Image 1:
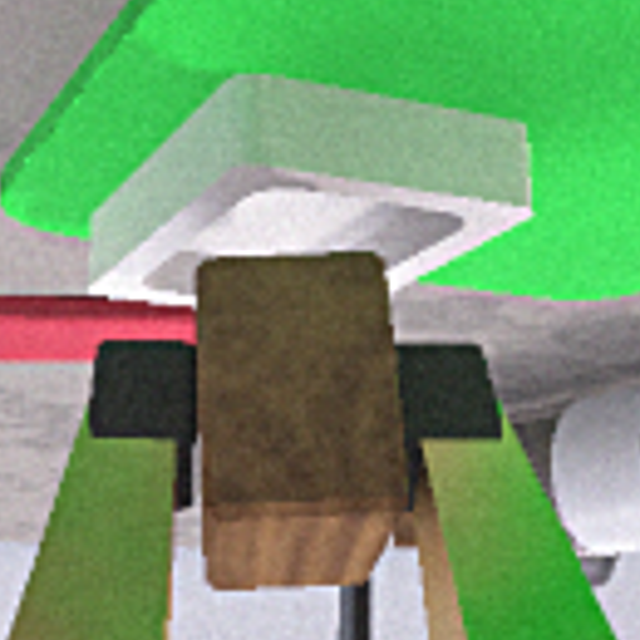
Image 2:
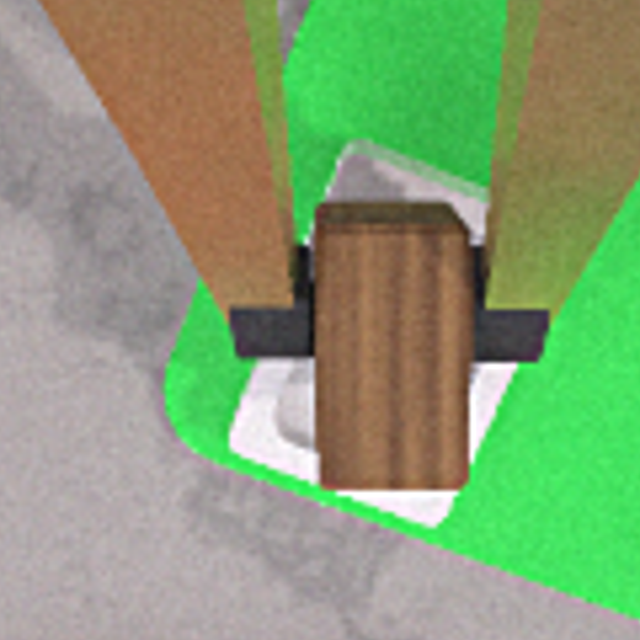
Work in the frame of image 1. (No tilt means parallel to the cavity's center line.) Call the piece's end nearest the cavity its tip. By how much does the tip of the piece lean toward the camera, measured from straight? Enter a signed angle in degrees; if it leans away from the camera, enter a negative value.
-7°
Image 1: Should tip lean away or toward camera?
toward
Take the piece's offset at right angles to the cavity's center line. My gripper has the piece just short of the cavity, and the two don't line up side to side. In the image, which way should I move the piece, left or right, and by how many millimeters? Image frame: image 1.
Right, 1.1 mm
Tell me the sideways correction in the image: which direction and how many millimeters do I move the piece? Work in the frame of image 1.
Right, 1.1 mm
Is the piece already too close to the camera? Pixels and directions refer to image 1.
Yes
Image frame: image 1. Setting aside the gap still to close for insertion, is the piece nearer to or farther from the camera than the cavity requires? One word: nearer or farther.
nearer
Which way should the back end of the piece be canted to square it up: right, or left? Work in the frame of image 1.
It should be canted left.
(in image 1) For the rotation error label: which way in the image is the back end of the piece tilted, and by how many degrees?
Right, 4°
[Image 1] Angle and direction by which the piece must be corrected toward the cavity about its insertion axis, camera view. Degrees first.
22° clockwise
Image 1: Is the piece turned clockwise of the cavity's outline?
No.
